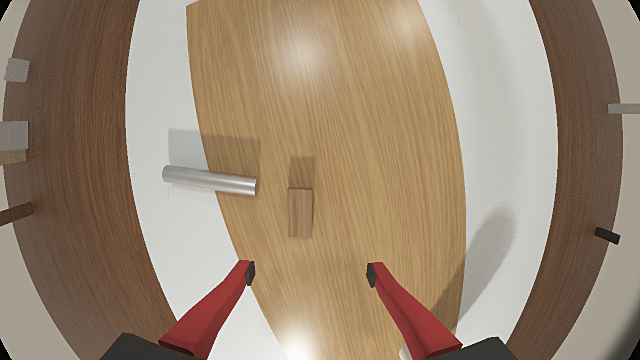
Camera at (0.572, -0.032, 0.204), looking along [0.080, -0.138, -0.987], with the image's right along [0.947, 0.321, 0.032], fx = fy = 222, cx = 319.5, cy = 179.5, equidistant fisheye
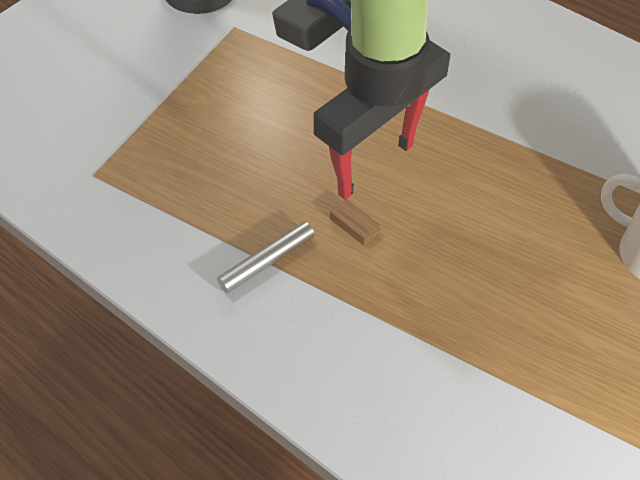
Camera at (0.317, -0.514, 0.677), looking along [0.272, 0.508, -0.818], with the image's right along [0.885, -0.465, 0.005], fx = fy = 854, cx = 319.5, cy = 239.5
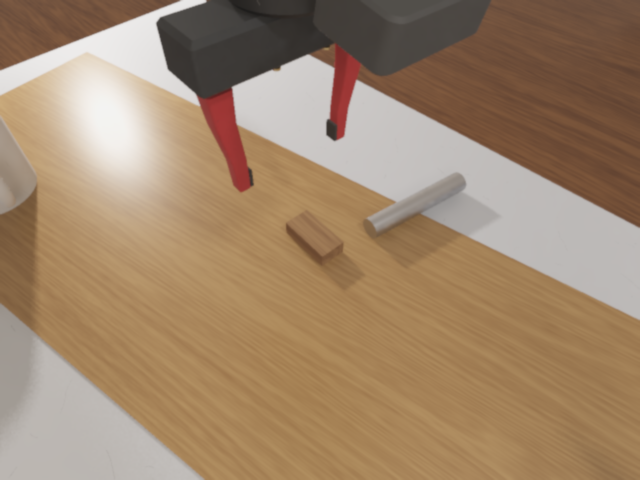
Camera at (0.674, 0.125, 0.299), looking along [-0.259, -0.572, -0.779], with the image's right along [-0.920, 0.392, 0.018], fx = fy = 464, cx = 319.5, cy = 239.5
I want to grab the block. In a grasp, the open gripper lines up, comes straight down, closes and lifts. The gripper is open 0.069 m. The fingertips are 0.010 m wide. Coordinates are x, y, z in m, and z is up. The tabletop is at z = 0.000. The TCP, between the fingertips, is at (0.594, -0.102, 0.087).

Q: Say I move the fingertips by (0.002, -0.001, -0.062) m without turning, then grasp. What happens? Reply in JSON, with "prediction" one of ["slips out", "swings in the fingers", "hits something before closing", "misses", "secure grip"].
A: {"prediction": "misses"}

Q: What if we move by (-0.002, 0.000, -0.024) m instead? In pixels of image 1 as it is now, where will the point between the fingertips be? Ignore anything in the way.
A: (308, 251)

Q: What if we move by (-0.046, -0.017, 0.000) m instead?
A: (234, 269)

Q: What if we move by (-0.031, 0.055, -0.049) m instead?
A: (294, 161)

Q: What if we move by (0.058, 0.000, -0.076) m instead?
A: (368, 242)
